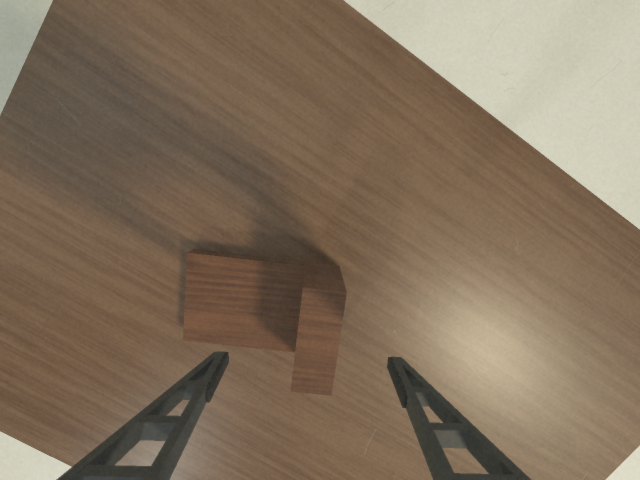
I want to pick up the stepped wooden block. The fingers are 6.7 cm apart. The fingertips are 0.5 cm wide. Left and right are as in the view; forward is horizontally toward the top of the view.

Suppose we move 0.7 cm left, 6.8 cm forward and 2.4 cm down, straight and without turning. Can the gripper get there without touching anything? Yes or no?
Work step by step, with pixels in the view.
Path of the gripper's tip: [308, 359] to [293, 194]
Height above the table: 5.6 cm to 3.2 cm
Nothing is in the way.
Answer: Yes

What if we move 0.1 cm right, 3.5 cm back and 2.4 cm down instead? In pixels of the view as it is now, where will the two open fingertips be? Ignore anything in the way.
[247, 392] and [375, 395]

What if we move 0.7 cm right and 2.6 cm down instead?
[256, 328] and [389, 332]

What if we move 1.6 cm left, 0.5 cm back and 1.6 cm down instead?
[206, 347] and [346, 352]

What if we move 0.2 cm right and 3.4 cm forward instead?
[229, 280] and [395, 286]

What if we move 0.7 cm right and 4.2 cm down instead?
[263, 314] and [383, 318]

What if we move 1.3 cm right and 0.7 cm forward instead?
[258, 340] and [418, 345]

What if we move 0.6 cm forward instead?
[228, 343] and [387, 348]

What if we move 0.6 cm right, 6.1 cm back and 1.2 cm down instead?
[255, 455] and [389, 459]
